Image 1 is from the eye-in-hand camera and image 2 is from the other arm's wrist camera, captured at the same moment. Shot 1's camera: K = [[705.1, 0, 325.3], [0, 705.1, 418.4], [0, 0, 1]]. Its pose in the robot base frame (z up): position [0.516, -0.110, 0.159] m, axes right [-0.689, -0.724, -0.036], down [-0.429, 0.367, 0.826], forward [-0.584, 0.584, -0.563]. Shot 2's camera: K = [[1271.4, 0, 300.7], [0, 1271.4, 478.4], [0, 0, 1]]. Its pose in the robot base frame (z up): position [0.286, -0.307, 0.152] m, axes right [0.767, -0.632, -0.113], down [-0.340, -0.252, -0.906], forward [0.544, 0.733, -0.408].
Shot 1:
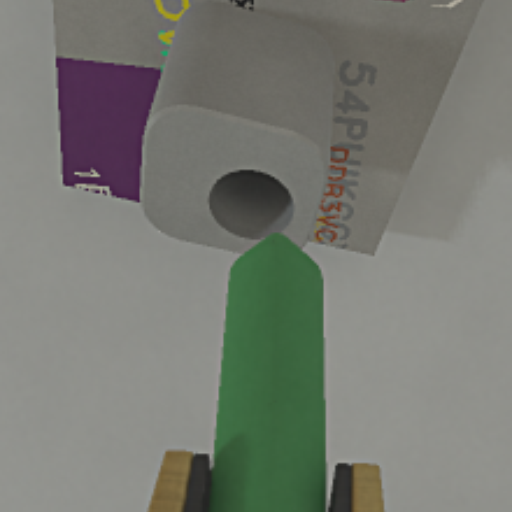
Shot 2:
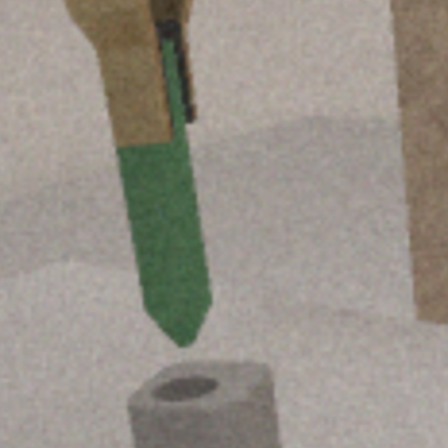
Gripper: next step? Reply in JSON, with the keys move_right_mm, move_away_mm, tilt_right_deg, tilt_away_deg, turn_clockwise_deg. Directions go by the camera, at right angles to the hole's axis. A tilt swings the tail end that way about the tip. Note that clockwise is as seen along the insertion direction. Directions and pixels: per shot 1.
{"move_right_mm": -6.2, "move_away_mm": 4.5, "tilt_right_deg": -3, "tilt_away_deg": 1, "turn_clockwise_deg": 0}
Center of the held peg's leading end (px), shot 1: (277, 242)
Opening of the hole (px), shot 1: (251, 206)
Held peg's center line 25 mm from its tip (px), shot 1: (274, 339)
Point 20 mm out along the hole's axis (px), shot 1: (241, 272)
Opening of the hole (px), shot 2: (185, 388)
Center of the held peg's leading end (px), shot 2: (185, 343)
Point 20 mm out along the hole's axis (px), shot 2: (173, 318)
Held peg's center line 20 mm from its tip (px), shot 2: (173, 270)
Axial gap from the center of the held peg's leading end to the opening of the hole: 15 mm
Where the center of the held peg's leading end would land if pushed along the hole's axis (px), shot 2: (193, 396)
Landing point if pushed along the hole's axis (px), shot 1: (282, 193)
